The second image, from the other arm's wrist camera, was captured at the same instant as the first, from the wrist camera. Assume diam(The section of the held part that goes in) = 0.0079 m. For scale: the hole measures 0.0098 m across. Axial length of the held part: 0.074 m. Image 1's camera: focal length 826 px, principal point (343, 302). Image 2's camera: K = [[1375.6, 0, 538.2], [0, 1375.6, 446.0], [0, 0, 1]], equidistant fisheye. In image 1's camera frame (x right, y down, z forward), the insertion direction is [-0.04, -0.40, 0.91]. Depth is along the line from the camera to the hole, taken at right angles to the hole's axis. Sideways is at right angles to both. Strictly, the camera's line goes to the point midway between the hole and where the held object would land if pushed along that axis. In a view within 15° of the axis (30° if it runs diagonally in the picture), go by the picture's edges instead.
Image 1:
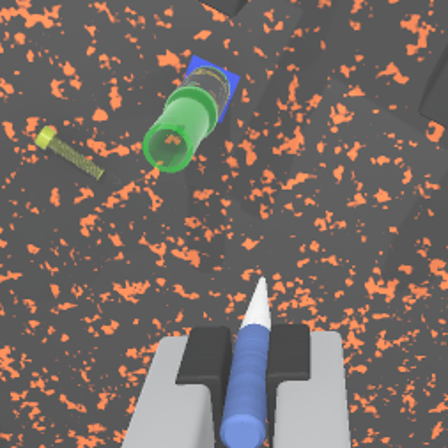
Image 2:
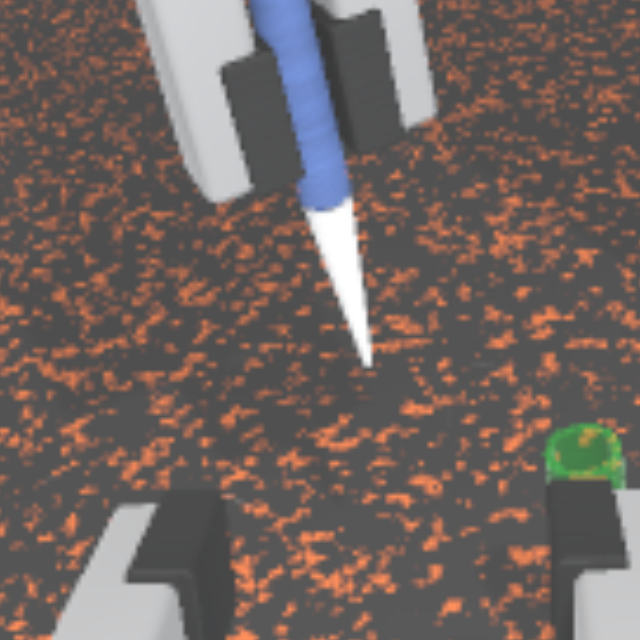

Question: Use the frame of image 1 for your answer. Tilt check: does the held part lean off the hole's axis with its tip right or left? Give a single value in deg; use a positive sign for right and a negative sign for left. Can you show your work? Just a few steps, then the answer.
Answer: Tip at (262, 279)
50 mm back along its center line: (250, 371)
If it were straight, that would be at (250, 370)
The difference has a component of 0.9 px right
At about 4.8 px/mm, that's 0.9 / 4.8 = 0.2 mm
Its tail end leans asin(0.2 / 50) = 0° that way
Final answer: 0
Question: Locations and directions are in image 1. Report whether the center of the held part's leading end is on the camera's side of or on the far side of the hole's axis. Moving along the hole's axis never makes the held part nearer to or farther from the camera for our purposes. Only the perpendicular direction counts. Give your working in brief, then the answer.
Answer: Image 1: tip at (262, 279), hole at (167, 148)
Image 2: tip at (368, 363), hole at (582, 450)
Let g be the gap along the axis, d the offset away from image 1's camera, and s the offset to the right in image 1
s ≈ 33.6 mm
In image 1 it looks 14.5 mm out along the axis: 0.28 g + 0.92 d - 0.26 s = 14.5
In image 2 it looks 19.6 mm out along the axis: 0.72 g + 0.69 d - 0.05 s = 19.6
Solving: g = 7.6 mm, d = 23.0 mm
Final answer: far side
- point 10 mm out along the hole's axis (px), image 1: (161, 157)
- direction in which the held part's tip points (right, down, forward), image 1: [-0.04, -0.41, 0.91]
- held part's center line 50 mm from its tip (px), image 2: (306, 116)
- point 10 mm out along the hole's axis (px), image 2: (577, 405)
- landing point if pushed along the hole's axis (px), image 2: (376, 394)
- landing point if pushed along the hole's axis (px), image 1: (264, 269)
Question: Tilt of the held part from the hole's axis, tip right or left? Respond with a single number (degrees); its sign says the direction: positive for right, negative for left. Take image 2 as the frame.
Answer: 0
